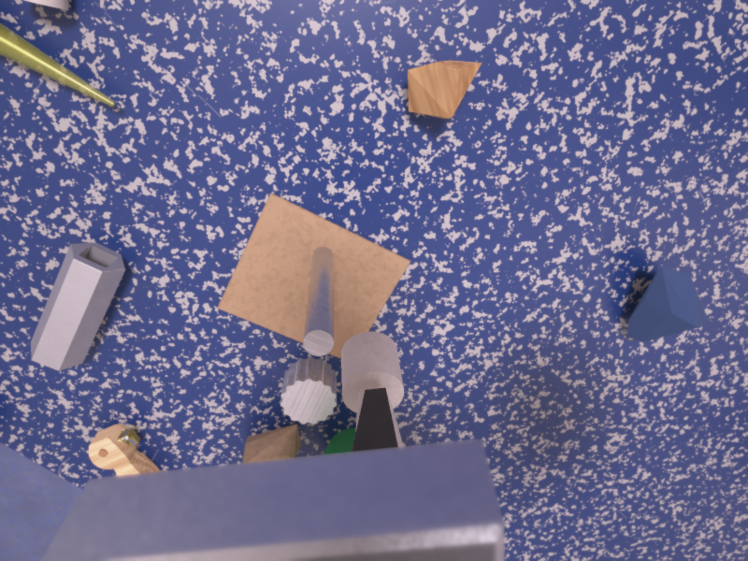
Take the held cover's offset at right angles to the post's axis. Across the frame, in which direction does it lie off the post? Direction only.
right
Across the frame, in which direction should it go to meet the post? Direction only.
left
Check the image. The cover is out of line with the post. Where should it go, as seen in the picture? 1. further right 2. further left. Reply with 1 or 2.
2
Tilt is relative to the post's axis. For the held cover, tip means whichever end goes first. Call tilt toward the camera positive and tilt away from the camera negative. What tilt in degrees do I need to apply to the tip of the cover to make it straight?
-9.1°
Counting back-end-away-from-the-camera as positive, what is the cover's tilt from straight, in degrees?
9.1 degrees
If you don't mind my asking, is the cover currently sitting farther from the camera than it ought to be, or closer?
closer
